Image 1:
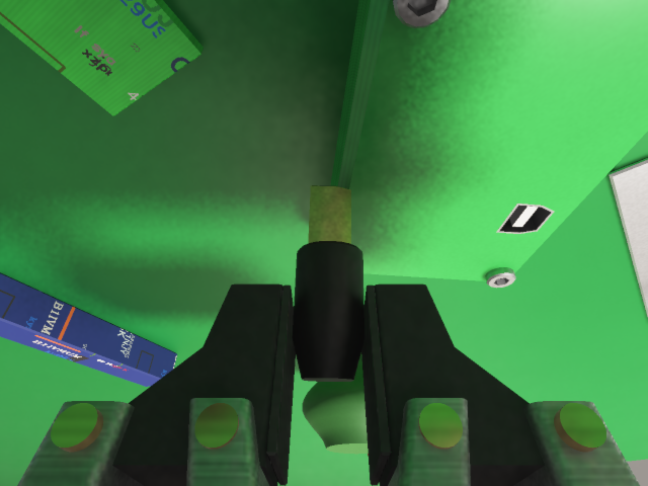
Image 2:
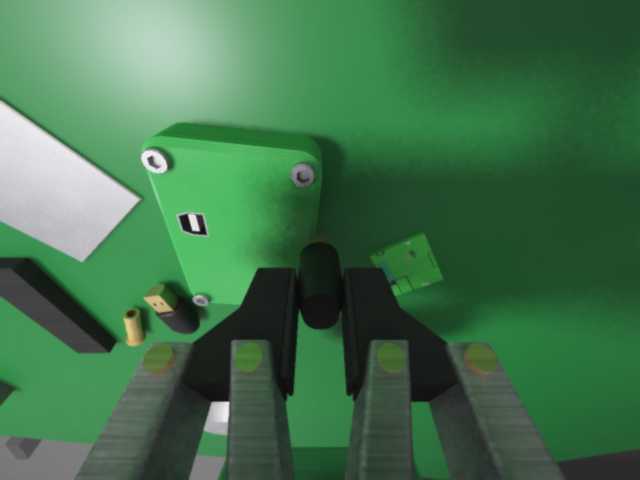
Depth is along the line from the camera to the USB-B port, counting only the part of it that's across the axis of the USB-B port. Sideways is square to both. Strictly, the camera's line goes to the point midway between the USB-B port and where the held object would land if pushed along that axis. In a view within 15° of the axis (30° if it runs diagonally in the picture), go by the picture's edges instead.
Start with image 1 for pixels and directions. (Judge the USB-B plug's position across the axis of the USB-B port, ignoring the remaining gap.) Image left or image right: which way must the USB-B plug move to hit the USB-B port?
Image right

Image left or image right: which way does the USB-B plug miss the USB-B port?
Image left

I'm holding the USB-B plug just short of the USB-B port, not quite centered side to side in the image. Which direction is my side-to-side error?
Leftward.

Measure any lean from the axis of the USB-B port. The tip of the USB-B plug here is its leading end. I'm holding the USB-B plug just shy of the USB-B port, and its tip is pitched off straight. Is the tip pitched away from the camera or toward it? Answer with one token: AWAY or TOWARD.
TOWARD

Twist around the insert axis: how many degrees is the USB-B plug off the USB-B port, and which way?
6°, counterclockwise

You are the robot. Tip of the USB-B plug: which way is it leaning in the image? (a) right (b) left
a

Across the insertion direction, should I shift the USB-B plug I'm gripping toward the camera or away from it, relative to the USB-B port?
I should shift it away from the camera.

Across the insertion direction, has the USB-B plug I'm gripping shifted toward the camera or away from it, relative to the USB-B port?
It has shifted toward the camera.
